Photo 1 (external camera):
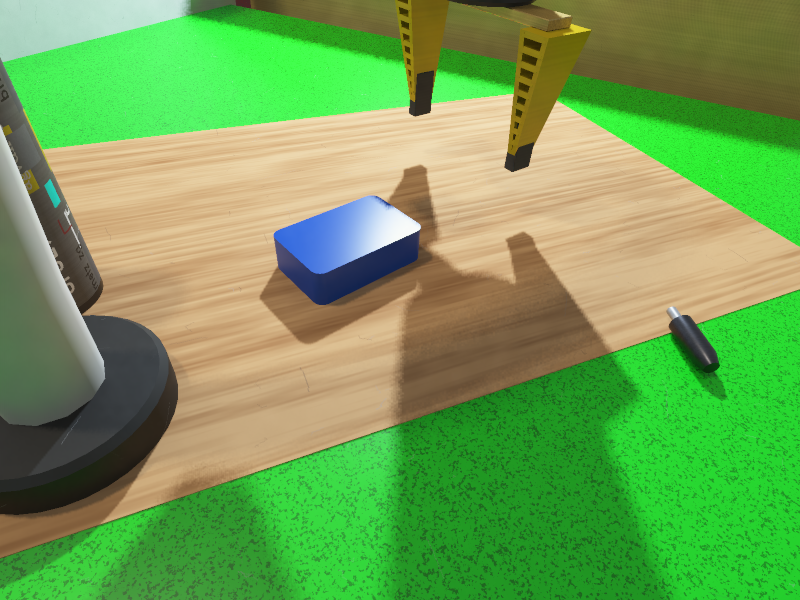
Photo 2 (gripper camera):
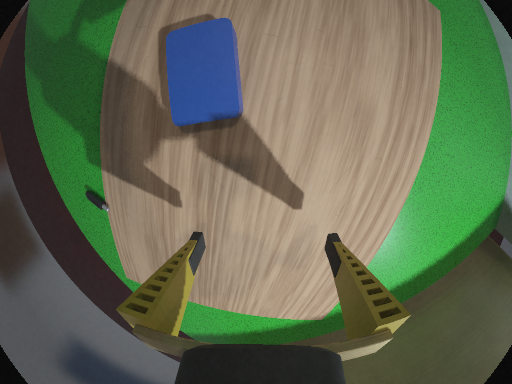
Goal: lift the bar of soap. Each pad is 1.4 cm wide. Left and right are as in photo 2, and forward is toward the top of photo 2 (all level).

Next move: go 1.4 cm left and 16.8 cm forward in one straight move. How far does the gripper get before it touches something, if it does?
All the way
